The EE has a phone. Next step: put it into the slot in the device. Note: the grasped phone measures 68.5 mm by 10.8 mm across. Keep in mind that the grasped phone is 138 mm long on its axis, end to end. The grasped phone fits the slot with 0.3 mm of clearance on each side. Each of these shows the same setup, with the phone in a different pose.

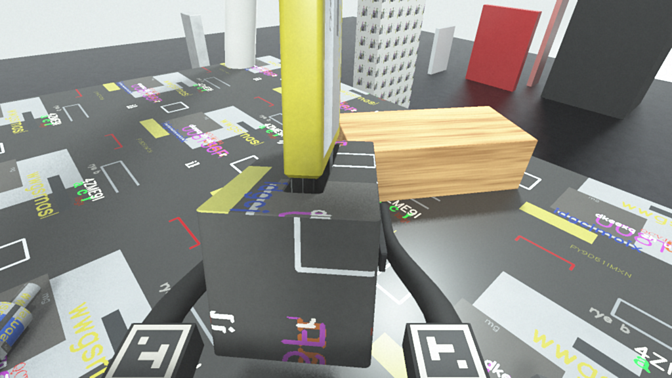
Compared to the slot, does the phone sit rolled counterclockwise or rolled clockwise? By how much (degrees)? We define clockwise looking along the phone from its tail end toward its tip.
0 degrees

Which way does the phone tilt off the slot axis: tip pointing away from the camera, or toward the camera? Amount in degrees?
0 degrees

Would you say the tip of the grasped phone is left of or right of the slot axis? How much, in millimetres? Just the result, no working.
0 mm

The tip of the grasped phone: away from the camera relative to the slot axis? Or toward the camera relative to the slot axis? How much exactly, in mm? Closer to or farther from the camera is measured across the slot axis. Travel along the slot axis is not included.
0 mm

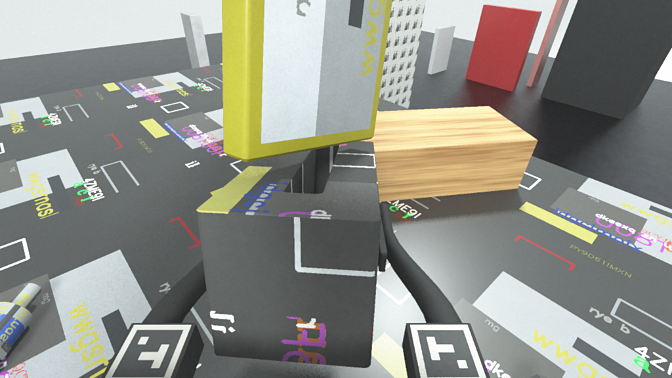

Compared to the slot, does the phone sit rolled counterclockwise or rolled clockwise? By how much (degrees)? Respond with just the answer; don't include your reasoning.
33 degrees clockwise

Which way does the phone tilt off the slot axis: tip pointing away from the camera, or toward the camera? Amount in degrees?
1 degree away

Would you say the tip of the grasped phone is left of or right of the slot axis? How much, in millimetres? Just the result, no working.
2 mm left

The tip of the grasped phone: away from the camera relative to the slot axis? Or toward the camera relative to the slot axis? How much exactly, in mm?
4 mm toward

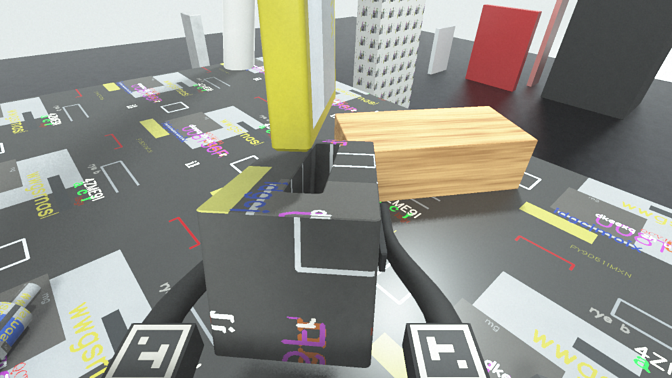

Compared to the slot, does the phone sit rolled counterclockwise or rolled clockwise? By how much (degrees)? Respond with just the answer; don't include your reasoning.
1 degree clockwise

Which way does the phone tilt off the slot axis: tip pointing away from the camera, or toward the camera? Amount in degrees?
7 degrees away

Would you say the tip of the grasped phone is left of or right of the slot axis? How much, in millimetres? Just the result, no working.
2 mm left

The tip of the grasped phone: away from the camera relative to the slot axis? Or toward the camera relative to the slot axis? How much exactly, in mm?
2 mm toward

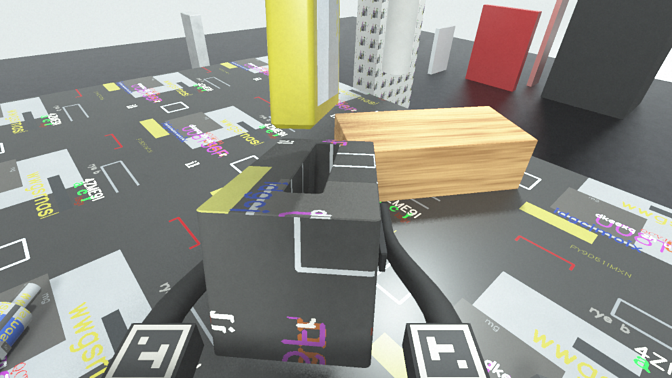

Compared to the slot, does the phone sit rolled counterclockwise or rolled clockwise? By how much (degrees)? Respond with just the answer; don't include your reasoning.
1 degree clockwise

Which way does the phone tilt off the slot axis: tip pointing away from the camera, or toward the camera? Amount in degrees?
0 degrees

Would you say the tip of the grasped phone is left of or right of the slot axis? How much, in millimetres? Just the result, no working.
2 mm left

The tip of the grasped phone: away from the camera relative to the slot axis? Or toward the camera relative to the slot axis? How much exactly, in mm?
9 mm toward

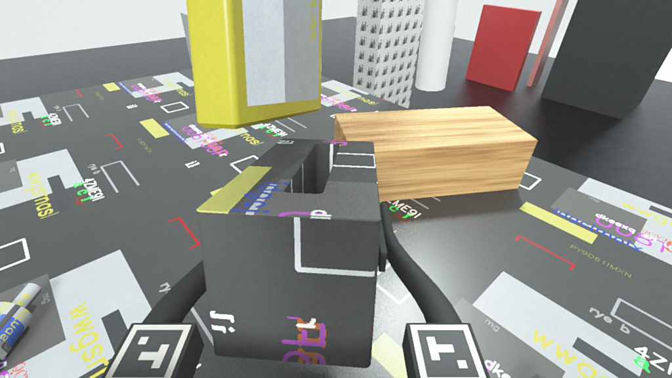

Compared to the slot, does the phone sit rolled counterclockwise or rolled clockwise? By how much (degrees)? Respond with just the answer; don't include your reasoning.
9 degrees clockwise

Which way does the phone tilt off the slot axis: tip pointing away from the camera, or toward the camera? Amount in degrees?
2 degrees toward

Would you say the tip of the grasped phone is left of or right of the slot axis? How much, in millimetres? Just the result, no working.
14 mm left

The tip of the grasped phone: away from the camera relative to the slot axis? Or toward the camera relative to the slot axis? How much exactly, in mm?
12 mm toward

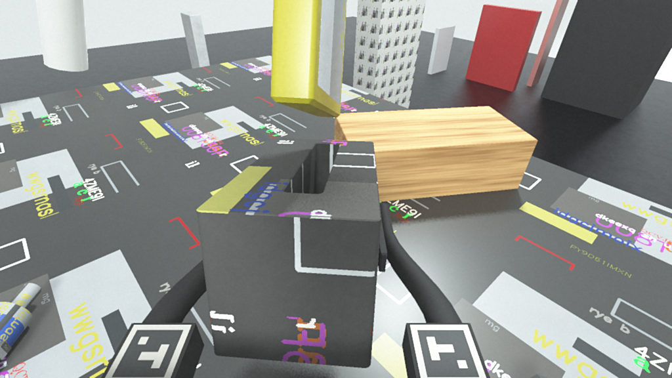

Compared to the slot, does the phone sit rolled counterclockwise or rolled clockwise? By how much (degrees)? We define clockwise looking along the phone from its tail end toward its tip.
2 degrees clockwise

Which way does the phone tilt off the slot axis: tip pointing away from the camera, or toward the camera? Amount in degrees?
10 degrees toward

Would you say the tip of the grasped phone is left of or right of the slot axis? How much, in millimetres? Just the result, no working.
1 mm left

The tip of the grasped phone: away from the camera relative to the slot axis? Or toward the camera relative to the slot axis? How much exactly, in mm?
7 mm toward

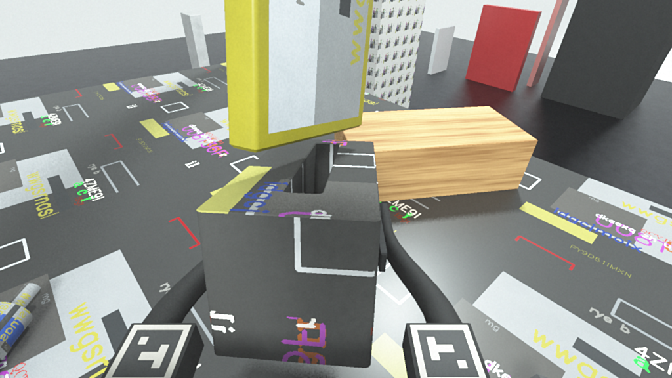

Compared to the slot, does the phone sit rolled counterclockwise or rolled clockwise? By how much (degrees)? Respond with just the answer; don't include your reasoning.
25 degrees clockwise

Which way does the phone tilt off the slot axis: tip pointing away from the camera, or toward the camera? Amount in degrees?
0 degrees

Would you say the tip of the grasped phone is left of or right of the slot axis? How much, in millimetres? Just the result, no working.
3 mm left

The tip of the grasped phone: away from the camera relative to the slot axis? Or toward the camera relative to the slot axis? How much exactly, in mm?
1 mm toward
